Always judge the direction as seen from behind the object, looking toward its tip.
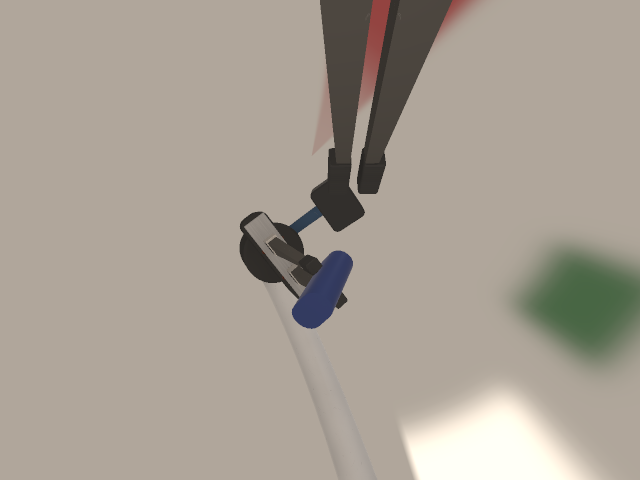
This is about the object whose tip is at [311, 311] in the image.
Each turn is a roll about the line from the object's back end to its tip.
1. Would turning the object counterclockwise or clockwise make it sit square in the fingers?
Counterclockwise
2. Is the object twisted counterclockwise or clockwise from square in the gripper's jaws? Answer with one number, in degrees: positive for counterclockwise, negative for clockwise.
-19
